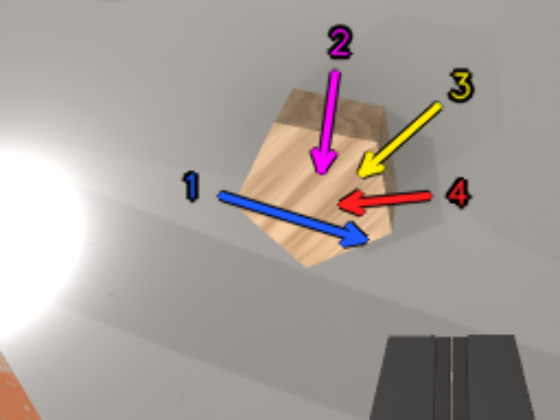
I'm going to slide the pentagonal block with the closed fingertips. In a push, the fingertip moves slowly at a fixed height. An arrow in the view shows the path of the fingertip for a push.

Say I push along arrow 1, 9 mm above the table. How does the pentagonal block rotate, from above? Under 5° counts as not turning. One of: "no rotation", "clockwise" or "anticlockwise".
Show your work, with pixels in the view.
The push goes from (221, 195) to (363, 239).
In the view, it goes mostly right.
The center of mass is at (324, 174). Projected to the push's height, it's at (328, 163).
The push's line passes below the center of mass.
Pushing right, below the center of mass, turns it counterclockwise.
Answer: anticlockwise
